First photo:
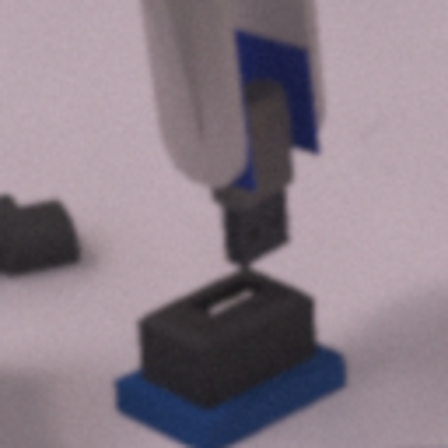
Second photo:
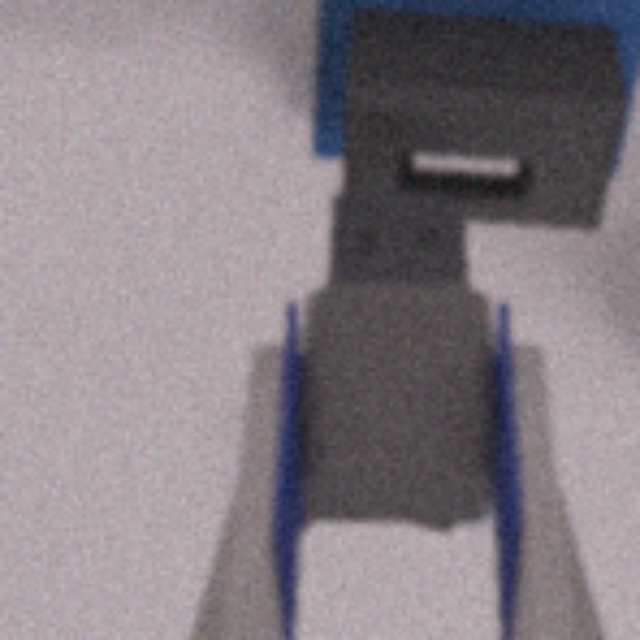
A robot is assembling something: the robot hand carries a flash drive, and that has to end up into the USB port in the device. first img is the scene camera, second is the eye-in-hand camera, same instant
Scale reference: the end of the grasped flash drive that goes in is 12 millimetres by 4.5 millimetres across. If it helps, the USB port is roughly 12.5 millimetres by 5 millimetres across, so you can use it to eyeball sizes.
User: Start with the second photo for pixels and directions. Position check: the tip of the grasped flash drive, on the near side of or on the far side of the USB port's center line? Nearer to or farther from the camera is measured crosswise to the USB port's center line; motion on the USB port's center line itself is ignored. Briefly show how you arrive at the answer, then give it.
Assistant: The second photo: leading end at (398, 211), USB port at (464, 177)
The first photo: leading end at (258, 252), USB port at (228, 296)
Let g be the gap along the axis, d the offset away from the second photo's camera, and s the offset to the right in the second photo
s ≈ -6.1 mm
In the second photo it looks 3.0 mm out along the axis: 0.69 g + 0.73 d + 0.02 s = 3.0
In the first photo it looks 5.7 mm across the axis (right is positive): -0.72 d - 0.7 s = 5.7
Solving: g = 6.6 mm, d = -2.0 mm
Answer: near side

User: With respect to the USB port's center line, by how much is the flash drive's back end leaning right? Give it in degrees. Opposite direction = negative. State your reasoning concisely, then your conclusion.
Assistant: Leading end at (398, 211)
30 mm back along its center line: (397, 495)
If it were straight, that would be at (390, 495)
The difference has a component of 7.0 px right
At about 13.38 px/mm, that's 7.0 / 13.38 = 0.5 mm
Its back end leans asin(0.5 / 30) = 1° that way, so its leading end points left
Answer: 1

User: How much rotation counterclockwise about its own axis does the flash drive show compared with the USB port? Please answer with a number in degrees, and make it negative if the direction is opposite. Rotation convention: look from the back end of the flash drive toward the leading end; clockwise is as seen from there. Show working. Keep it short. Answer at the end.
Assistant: Across its leading end, its midline runs from (332, 211) to (464, 211)
Matched to the USB port, that would run from (332, 208) to (464, 215)
So it's rolled about 4° counterclockwise
Answer: 4
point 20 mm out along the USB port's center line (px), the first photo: (220, 193)
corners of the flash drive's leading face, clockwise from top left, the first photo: (224, 262), (271, 235), (290, 242), (244, 269)
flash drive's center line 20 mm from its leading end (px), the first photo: (250, 149)
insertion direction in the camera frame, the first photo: [-0.01, 0.87, 0.48]
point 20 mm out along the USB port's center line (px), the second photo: (468, 340)
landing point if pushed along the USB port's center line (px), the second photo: (399, 161)
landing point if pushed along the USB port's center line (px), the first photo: (260, 286)

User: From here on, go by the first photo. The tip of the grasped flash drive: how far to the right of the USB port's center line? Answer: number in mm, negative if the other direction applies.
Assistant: 5.7
